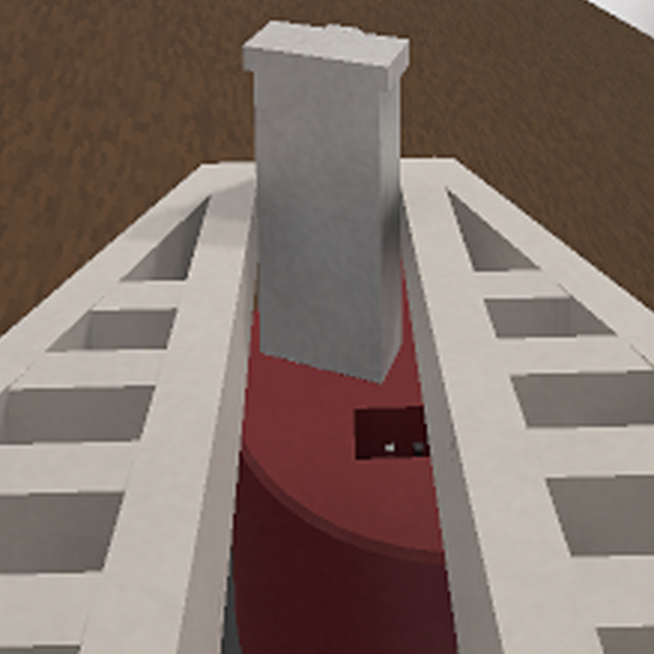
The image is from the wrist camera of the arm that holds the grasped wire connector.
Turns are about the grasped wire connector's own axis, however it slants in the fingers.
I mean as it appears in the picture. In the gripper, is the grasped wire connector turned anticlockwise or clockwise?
clockwise
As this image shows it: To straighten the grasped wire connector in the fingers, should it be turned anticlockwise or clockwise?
anticlockwise
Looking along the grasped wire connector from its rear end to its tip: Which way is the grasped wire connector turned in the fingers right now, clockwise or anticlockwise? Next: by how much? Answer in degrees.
clockwise, 22°
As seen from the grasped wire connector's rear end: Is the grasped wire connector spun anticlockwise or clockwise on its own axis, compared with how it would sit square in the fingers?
clockwise
